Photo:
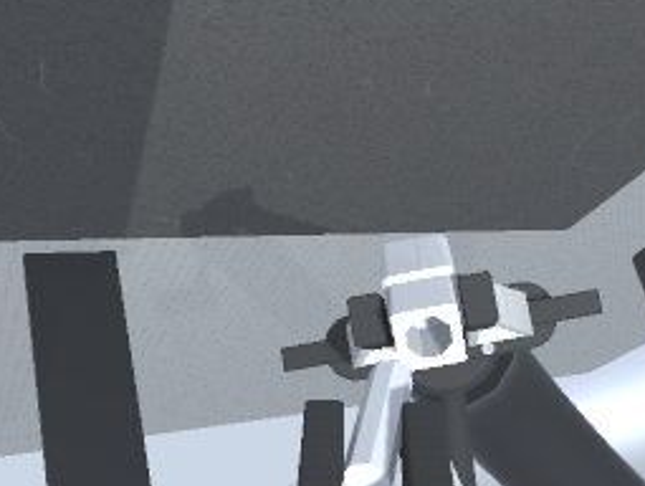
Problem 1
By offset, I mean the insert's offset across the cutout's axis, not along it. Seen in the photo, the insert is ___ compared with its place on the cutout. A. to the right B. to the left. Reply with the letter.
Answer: B

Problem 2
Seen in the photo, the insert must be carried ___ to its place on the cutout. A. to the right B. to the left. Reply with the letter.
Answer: A

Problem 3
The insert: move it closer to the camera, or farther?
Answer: Closer

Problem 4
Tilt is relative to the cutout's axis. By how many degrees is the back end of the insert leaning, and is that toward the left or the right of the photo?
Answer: 10°, toward the left.

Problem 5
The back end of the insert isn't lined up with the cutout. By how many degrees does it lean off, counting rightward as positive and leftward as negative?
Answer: -10°

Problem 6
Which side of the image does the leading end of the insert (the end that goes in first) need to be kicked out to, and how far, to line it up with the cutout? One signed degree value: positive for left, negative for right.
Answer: 10°
